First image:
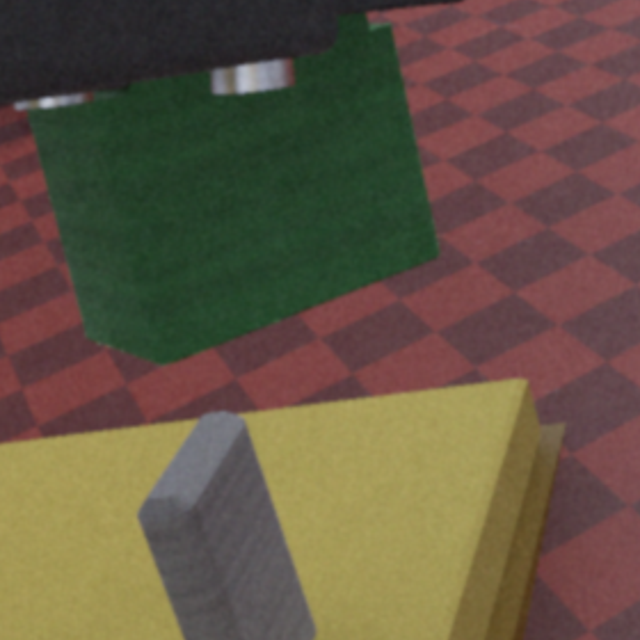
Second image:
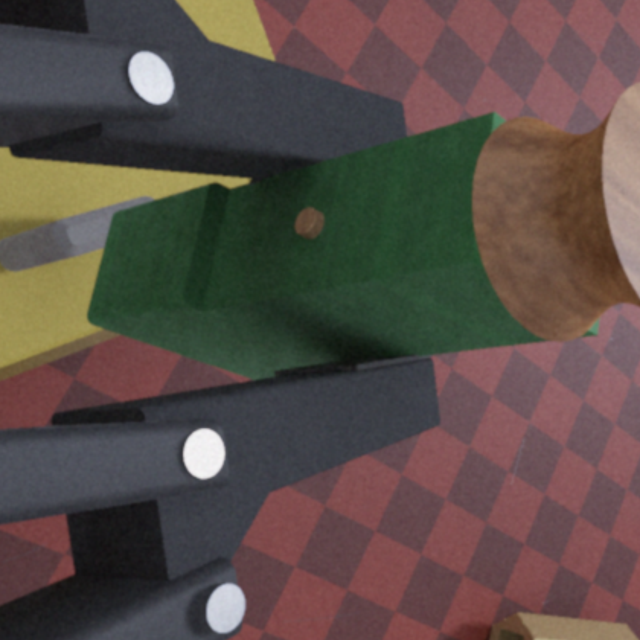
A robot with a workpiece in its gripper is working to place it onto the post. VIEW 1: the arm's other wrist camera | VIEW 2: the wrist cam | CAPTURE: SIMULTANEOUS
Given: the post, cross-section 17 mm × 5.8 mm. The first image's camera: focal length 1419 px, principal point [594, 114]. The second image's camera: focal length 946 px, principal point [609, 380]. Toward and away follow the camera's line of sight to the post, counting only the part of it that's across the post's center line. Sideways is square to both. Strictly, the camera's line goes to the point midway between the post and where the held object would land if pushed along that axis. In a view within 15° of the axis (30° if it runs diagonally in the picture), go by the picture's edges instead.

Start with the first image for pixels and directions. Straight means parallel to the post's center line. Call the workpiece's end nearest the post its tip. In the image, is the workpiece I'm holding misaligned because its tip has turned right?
No

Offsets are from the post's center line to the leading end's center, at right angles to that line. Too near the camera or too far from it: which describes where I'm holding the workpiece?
Too near the camera.

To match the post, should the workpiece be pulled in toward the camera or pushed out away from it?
Pushed out

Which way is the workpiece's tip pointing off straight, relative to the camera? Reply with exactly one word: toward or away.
toward

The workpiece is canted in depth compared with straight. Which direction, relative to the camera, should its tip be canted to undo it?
Away from the camera

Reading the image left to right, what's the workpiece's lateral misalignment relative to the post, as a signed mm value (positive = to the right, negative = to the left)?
+11.1 mm

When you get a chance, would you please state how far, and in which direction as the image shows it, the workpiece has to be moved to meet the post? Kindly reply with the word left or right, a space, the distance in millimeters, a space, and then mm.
left 11.1 mm
